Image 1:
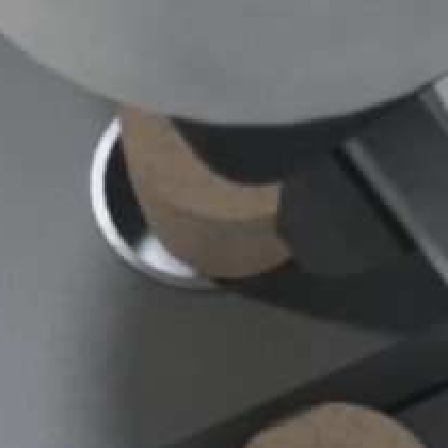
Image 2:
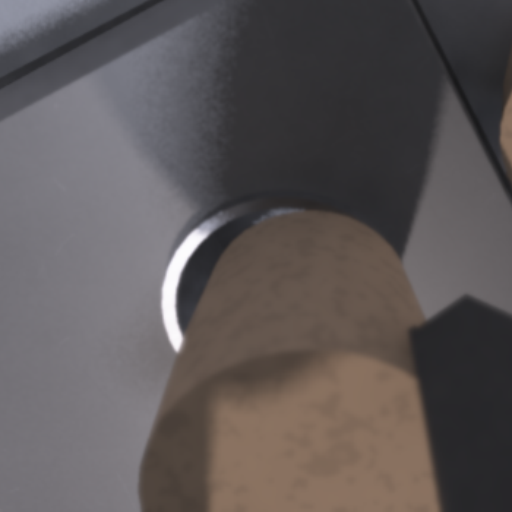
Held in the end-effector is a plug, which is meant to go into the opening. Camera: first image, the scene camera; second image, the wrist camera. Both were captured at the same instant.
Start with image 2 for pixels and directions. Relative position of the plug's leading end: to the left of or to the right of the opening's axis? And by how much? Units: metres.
Right, 0.0033 m

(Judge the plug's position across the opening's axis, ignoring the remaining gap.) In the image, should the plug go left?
Yes

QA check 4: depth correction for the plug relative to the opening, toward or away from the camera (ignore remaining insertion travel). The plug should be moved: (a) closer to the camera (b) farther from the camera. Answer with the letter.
b

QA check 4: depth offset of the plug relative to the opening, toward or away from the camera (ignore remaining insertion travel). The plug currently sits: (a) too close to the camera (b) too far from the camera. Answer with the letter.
a

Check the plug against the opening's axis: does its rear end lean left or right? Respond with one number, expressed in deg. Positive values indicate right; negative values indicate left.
1

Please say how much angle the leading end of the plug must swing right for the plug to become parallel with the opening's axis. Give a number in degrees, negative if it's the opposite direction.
1

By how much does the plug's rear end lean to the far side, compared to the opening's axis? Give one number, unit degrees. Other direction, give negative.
0
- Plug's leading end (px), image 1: (230, 193)
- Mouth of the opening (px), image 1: (201, 182)
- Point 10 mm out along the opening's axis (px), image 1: (202, 159)
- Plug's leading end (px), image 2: (309, 301)
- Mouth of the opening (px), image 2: (284, 307)
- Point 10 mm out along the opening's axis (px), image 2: (281, 347)
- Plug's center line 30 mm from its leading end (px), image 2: (308, 455)
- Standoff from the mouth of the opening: 0.0059 m
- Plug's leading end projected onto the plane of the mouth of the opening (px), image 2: (310, 279)
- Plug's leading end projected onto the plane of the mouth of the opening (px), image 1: (229, 206)

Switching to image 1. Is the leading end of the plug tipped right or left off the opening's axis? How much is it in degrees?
Right, 1°

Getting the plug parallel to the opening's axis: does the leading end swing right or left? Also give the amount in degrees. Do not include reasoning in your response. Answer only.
Left, 1°
